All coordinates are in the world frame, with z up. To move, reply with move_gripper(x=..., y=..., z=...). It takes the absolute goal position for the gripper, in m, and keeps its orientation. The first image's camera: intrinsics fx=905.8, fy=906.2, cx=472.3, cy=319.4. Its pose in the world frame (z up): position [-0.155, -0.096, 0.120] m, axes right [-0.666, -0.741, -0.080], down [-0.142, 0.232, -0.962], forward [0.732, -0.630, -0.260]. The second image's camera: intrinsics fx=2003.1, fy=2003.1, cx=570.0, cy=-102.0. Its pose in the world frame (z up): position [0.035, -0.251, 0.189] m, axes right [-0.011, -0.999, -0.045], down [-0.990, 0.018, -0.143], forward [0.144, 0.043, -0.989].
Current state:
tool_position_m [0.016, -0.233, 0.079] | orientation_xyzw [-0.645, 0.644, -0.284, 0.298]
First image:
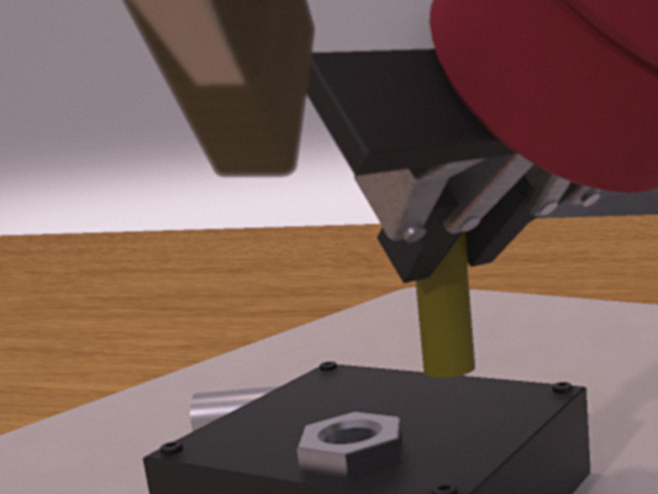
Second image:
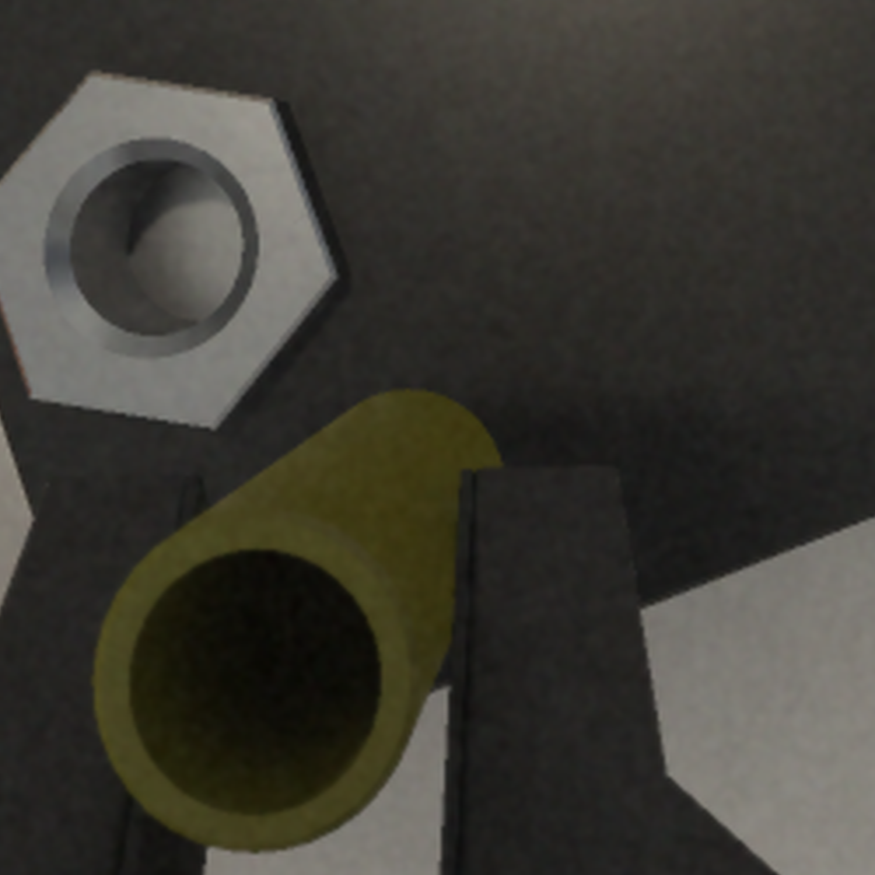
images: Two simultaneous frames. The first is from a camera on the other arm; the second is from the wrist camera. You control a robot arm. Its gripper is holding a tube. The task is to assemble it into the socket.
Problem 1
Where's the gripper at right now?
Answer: [0.016, -0.233, 0.079]
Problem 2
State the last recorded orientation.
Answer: [-0.645, 0.644, -0.284, 0.298]
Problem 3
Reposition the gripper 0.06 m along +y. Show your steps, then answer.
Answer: Now at [0.016, -0.233, 0.079]
Move by [0.000, 0.060, 0.000]
x: 0.016 + 0.000 = 0.016
y: -0.233 + 0.060 = -0.173
z: 0.079 + 0.000 = 0.079
Final answer: move_gripper(x=0.016, y=-0.173, z=0.079)
